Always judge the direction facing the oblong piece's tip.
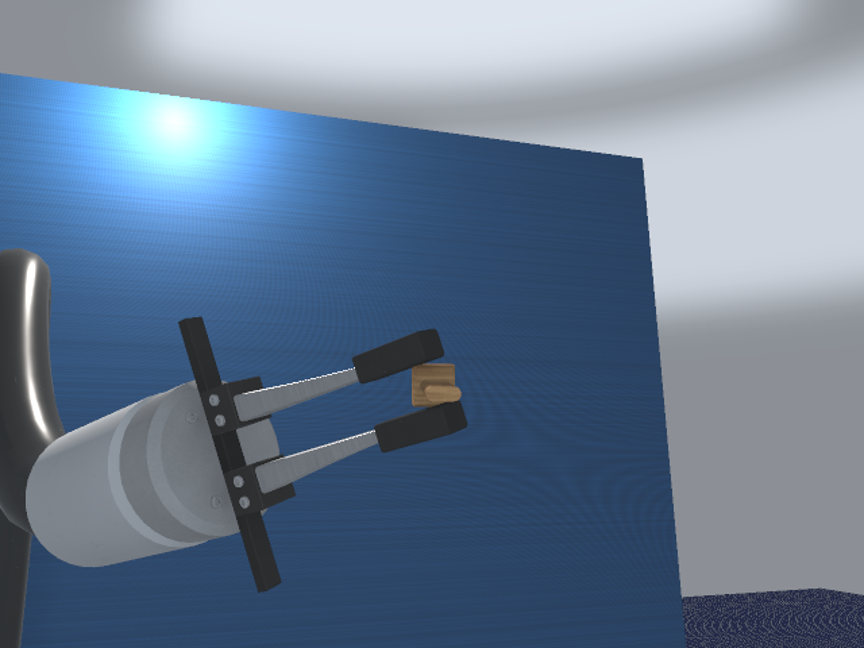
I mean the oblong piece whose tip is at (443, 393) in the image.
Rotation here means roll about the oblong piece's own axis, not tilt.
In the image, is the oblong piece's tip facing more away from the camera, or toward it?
toward
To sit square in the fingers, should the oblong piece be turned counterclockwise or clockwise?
counterclockwise
